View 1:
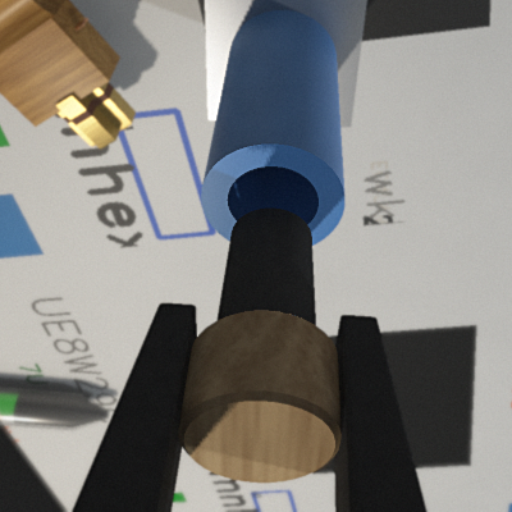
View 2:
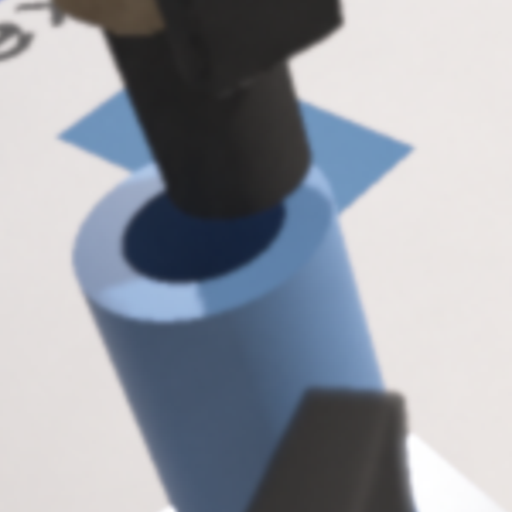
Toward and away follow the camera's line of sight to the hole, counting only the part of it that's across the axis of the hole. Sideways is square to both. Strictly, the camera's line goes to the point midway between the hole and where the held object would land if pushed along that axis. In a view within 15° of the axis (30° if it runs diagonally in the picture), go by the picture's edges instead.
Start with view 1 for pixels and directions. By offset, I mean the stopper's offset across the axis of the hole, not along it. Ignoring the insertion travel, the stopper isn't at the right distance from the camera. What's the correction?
Bring it closer to the camera.
